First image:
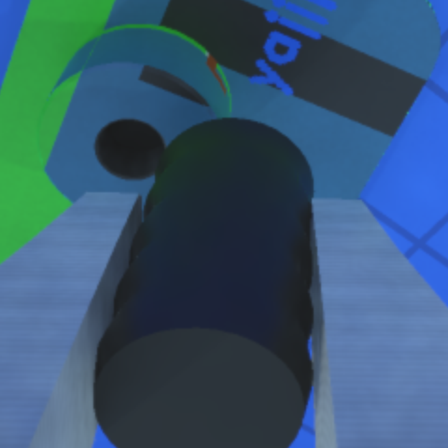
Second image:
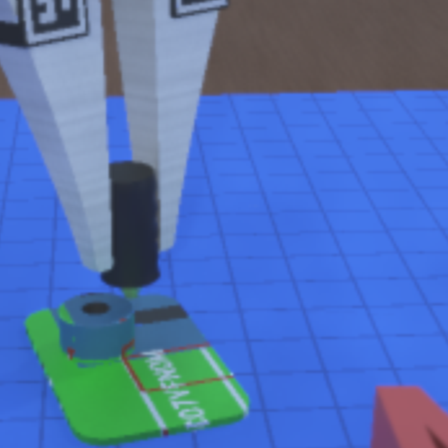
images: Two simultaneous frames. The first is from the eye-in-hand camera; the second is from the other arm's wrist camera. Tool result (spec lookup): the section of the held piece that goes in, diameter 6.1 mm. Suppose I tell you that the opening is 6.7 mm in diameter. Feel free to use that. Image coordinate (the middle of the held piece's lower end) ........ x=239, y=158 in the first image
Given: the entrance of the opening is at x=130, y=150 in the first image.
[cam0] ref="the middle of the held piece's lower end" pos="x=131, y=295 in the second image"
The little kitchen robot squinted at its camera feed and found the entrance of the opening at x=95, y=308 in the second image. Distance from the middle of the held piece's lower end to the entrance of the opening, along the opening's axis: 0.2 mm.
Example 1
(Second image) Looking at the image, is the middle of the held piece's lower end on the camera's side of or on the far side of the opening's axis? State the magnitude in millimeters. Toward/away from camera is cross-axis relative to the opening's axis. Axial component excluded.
6 mm to the far side
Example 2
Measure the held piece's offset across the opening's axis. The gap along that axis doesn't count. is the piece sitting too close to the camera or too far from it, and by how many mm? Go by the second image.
too far from the camera, 6 mm
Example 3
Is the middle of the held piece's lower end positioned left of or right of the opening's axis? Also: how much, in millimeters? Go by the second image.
9 mm right
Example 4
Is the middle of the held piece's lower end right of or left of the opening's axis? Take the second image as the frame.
Right
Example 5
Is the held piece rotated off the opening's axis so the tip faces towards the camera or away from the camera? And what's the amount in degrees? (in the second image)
1 degree away
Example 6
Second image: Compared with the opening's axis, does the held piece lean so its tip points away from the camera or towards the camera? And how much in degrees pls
1 degree away
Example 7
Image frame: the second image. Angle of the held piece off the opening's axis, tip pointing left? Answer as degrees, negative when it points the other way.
-1
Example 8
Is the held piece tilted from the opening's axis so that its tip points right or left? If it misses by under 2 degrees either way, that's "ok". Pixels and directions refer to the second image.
ok
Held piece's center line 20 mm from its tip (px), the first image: x=219, y=283
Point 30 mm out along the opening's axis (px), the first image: x=58, y=365
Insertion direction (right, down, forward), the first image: [-0.04, -0.48, 0.88]
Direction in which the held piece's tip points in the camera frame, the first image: [-0.02, -0.47, 0.88]
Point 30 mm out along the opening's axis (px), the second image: x=91, y=194
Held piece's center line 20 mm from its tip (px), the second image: x=127, y=222
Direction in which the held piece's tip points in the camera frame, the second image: [0.02, 0.86, 0.50]
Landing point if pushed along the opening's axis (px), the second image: x=131, y=296
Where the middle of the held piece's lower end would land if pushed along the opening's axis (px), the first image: x=239, y=157
